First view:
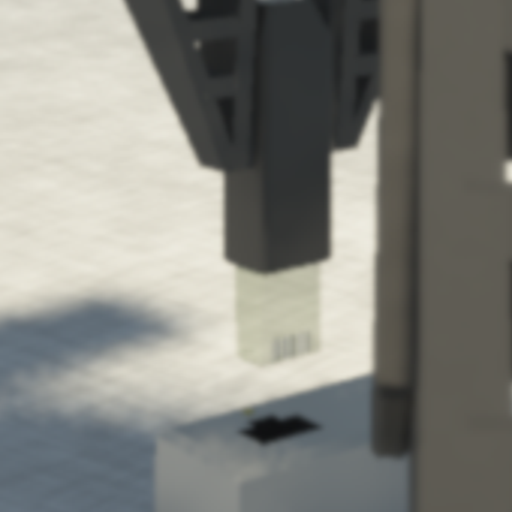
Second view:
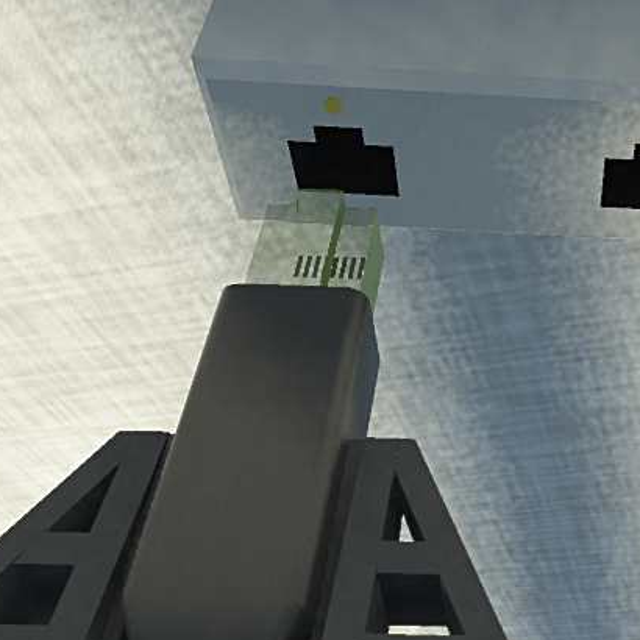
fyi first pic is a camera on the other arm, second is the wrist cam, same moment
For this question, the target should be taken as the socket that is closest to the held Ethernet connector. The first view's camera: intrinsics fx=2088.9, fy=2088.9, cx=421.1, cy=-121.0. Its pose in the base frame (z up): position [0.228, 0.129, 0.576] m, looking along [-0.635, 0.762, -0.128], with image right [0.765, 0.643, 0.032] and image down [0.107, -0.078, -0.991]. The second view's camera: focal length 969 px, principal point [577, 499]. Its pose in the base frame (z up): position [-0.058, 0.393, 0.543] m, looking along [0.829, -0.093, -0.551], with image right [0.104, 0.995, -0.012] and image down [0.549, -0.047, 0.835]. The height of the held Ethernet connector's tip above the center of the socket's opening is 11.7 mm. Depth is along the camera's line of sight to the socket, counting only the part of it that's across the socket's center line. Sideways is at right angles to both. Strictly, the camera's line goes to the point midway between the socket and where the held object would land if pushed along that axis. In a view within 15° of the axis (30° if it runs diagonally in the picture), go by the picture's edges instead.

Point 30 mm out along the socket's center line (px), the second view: [301, 361]
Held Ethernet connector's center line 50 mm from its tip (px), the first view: [276, 38]
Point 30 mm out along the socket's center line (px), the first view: [285, 243]
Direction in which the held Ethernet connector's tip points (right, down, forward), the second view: [0.01, -0.81, 0.59]
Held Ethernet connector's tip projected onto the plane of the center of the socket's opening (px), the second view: [343, 161]
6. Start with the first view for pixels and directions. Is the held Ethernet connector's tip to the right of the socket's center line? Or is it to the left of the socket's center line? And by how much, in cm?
Left, 0.06 cm
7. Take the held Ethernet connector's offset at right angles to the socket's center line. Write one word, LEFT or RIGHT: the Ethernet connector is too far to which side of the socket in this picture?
LEFT
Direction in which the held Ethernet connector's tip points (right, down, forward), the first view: [0.00, 1.00, 0.09]
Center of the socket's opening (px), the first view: [280, 429]
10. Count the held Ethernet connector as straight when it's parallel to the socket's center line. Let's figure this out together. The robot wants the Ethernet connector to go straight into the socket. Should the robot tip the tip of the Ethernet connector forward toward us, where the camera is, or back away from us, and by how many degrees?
Back away from us, 2 degrees.
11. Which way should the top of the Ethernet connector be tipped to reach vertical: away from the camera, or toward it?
toward
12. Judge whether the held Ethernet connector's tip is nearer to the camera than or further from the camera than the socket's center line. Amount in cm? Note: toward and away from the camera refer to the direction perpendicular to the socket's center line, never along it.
Further, 0.08 cm
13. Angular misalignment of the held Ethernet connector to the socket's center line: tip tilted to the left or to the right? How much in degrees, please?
Right, 2 deg
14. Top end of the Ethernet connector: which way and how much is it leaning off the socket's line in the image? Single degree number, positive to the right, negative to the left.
-2°
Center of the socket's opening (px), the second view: [344, 169]
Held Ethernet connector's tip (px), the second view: [328, 230]
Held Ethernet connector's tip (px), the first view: [278, 355]
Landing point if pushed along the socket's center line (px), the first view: [276, 427]
